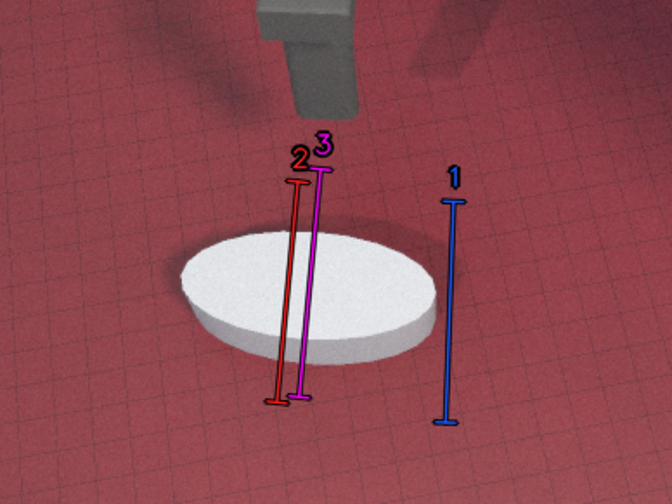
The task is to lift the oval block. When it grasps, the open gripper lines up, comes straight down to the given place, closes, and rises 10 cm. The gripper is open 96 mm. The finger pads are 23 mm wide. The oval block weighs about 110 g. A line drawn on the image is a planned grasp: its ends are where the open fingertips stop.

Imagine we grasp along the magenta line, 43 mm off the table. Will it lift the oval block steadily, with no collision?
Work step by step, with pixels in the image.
Open fingertips: (299, 397) and (320, 169)
Way in: clear.
Between the pads: nothing. They close 9 mm short of it.
Answer: No
